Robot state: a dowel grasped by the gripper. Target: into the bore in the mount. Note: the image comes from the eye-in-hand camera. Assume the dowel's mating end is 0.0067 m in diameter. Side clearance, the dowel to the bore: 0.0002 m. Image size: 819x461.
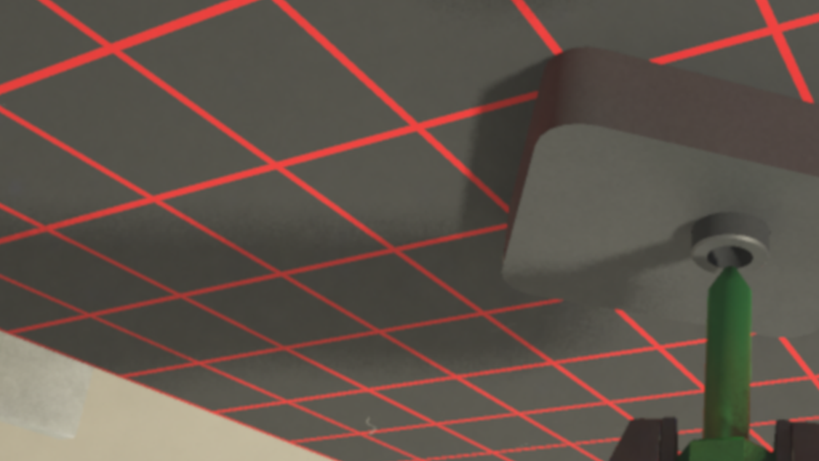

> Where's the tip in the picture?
(730, 269)
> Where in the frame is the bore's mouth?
(729, 257)
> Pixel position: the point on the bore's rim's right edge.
(753, 258)
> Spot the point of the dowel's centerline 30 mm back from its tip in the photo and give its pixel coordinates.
(725, 452)
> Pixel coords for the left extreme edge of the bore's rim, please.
(706, 257)
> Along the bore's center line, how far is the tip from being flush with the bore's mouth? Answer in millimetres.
2.1 mm
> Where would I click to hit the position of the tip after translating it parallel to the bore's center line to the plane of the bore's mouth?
(730, 257)
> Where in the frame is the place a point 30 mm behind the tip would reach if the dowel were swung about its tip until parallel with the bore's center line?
(725, 457)
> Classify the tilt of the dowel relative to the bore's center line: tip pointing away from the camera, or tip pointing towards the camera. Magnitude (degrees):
Away, 4.2°
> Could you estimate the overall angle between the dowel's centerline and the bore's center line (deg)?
4.2°
